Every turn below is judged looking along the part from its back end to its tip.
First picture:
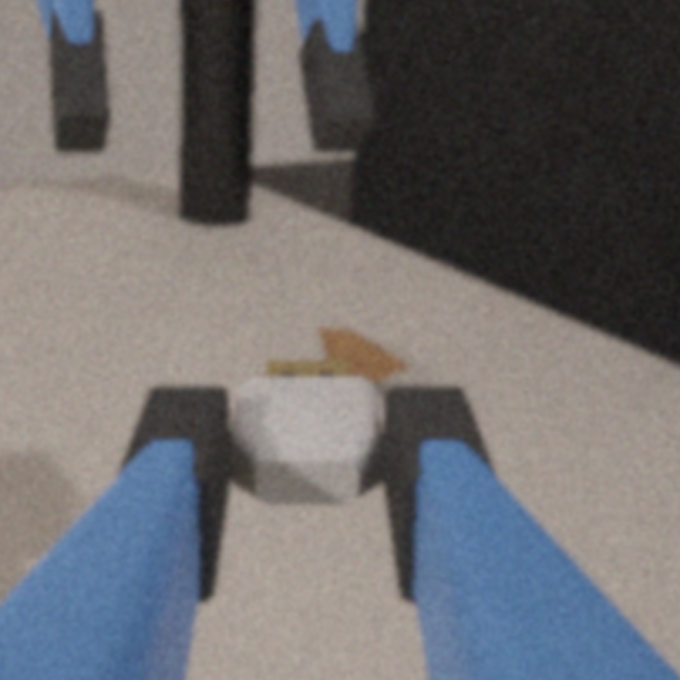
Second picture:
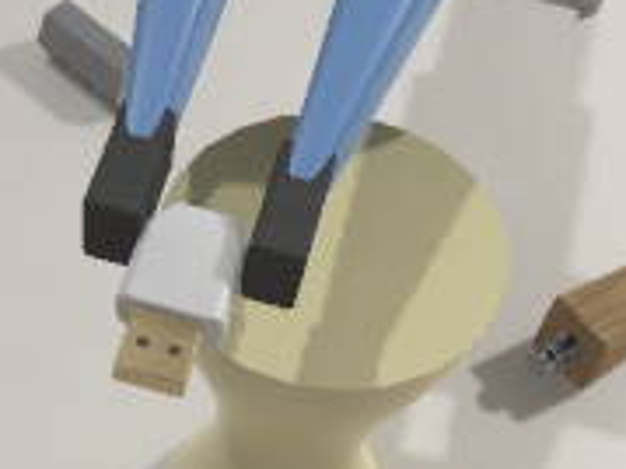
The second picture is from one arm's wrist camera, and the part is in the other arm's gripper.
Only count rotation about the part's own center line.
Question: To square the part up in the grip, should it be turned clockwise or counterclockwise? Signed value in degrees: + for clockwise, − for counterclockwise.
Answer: 0
